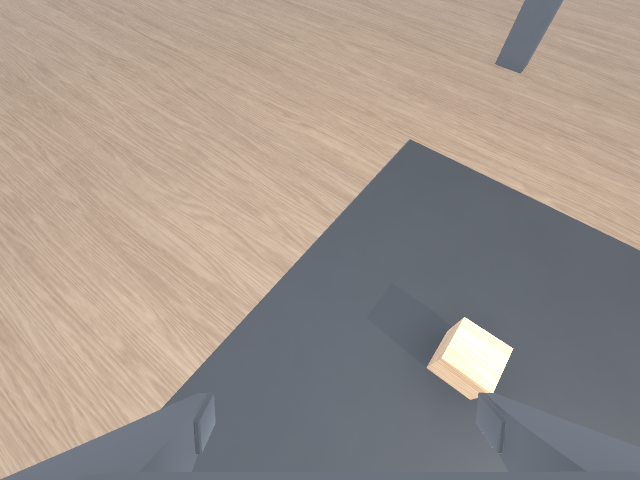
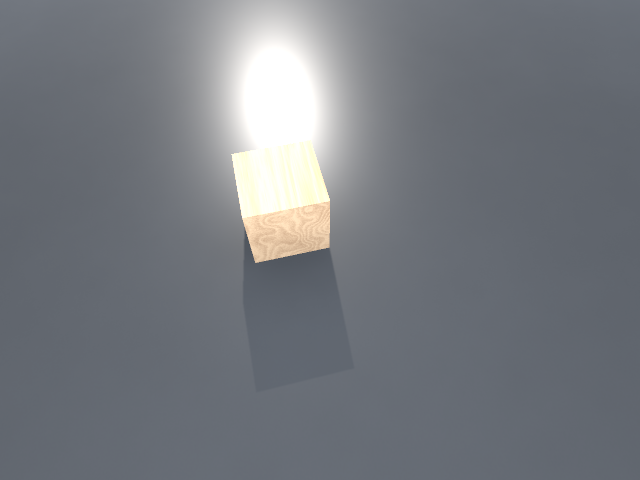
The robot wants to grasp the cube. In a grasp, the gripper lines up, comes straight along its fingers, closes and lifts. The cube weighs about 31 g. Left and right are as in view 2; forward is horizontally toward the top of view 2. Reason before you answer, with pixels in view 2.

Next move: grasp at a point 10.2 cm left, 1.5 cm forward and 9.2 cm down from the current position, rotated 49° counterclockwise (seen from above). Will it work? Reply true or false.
Open fingertips: (157, 211) and (396, 177)
Their height above the table: 4.5 cm
Way in: clear.
Between the pads: nothing. They close 0.6 cm short of it.
Answer: false
